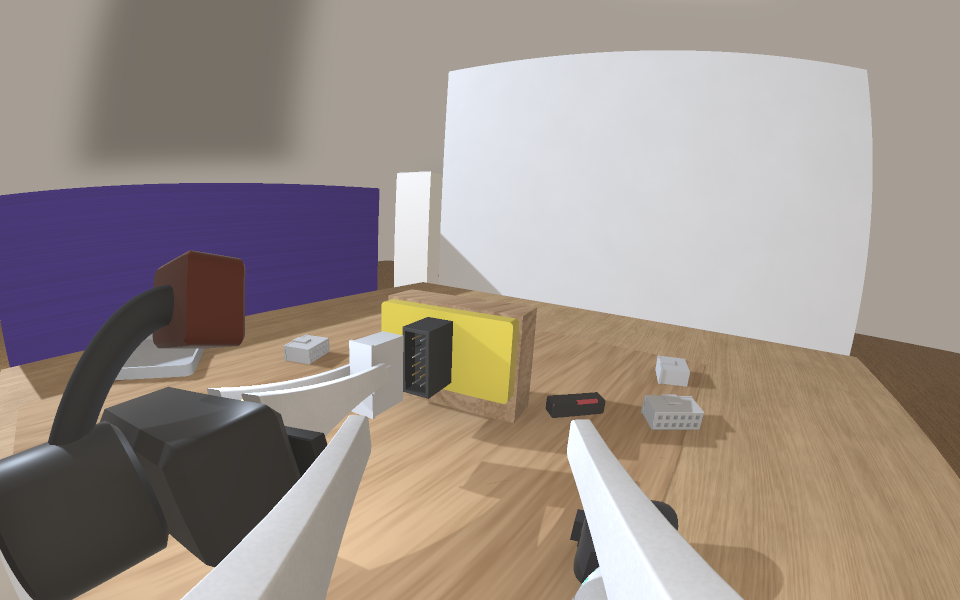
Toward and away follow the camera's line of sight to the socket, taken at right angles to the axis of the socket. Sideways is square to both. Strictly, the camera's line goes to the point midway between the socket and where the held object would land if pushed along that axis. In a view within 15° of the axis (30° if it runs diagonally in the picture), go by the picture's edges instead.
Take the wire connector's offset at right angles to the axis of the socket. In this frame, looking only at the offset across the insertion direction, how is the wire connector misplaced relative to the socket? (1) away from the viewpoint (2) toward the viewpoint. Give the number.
2
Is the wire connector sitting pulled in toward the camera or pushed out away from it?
Pulled in toward the camera, 3 mm.
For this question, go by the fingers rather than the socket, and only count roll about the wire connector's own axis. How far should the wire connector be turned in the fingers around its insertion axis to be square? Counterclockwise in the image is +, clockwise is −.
12.5°
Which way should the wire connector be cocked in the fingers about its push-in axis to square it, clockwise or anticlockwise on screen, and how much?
anticlockwise, 12.5°
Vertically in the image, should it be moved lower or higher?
Lower
